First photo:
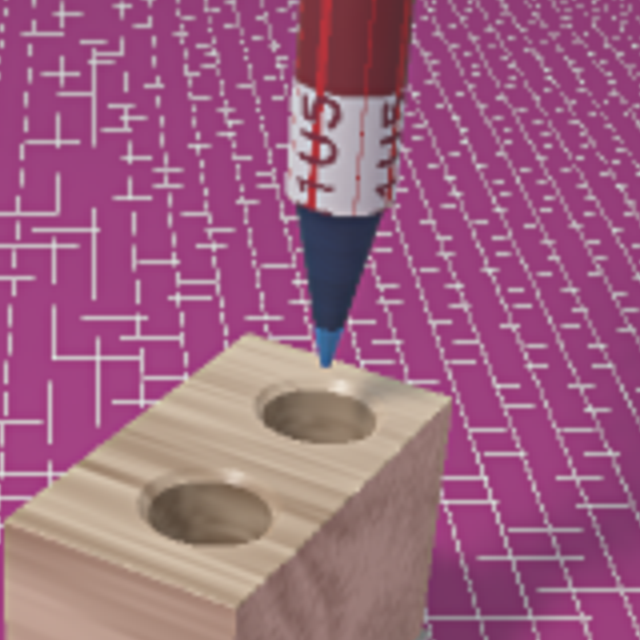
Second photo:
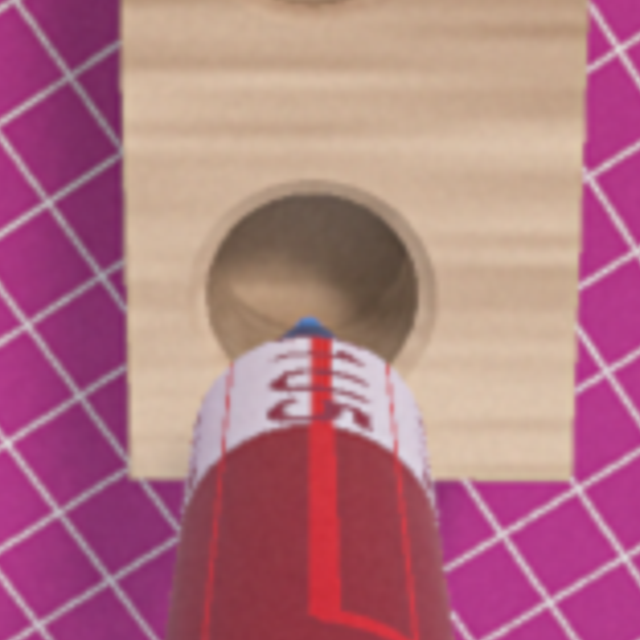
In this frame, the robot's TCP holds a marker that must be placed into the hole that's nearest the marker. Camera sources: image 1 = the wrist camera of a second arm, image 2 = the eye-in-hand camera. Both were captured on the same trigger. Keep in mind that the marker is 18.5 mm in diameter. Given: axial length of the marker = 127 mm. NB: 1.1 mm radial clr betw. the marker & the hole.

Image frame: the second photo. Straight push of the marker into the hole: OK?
Yes. It's lined up and straight, so push it straight in.
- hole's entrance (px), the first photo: [320, 409]
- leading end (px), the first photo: [325, 365]
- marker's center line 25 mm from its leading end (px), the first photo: [337, 236]
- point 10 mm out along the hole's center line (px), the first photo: [324, 360]
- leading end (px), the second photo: [308, 326]
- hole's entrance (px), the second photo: [312, 301]
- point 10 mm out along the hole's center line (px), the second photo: [312, 331]
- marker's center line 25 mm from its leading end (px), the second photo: [308, 414]
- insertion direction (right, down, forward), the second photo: [0.00, -0.30, 0.96]
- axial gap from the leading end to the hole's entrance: 9.2 mm
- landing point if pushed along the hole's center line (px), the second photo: [308, 298]
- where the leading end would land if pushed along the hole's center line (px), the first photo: [321, 410]

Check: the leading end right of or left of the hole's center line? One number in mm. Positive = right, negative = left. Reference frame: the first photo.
0.2
